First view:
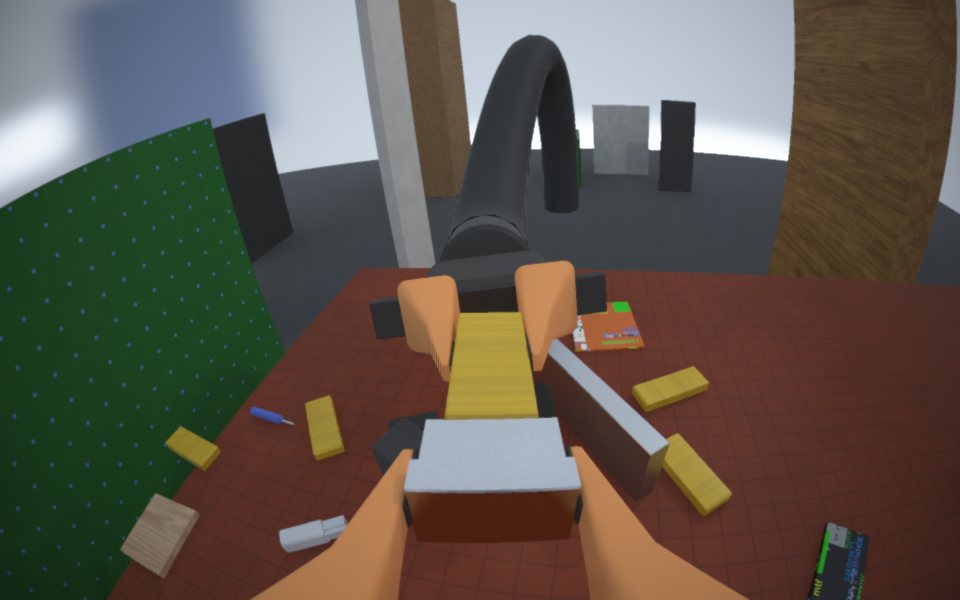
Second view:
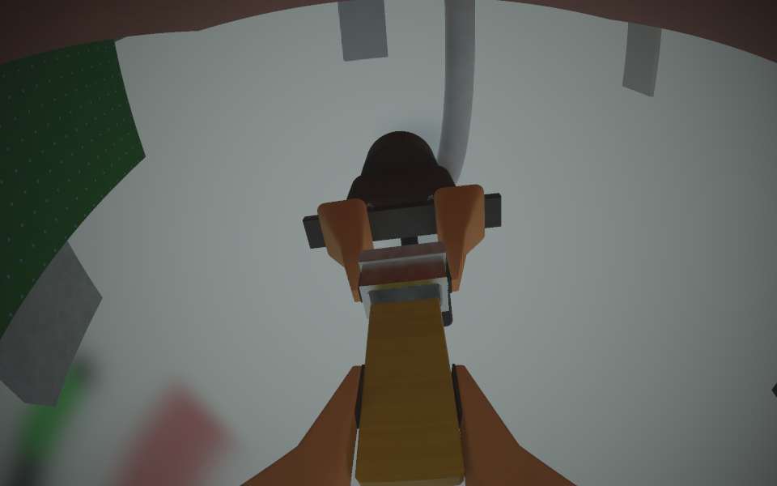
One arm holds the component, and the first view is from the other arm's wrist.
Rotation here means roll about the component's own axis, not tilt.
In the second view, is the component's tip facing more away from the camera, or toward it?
away

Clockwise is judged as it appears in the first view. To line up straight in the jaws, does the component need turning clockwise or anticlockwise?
anticlockwise
